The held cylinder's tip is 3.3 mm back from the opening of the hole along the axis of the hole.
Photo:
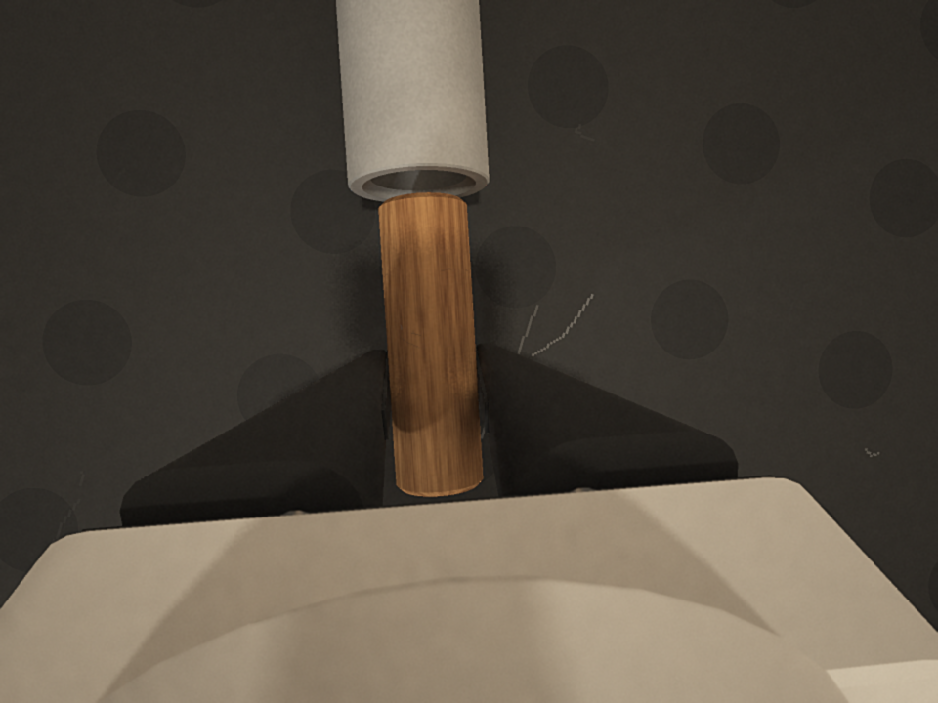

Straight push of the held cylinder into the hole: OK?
Yes. It's lined up and straight, so guide it straight in.
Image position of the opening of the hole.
x=419, y=186
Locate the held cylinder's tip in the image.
x=422, y=202
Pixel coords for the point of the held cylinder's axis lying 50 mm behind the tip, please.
x=437, y=440
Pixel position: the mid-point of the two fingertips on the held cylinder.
x=432, y=359
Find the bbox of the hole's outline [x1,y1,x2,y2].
[371, 172, 467, 198]
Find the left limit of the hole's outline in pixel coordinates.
x=371, y=188
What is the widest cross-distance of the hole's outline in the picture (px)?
96 px
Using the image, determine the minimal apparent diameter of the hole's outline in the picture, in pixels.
26 px
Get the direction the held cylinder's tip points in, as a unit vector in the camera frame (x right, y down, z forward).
[-0.06, -1.00, -0.03]
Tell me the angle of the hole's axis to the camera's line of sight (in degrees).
75 deg
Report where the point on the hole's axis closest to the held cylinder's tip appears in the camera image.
x=420, y=202
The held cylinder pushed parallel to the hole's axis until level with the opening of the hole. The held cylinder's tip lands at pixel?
x=421, y=186
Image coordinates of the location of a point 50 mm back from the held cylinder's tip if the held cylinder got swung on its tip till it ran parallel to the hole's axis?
x=437, y=440
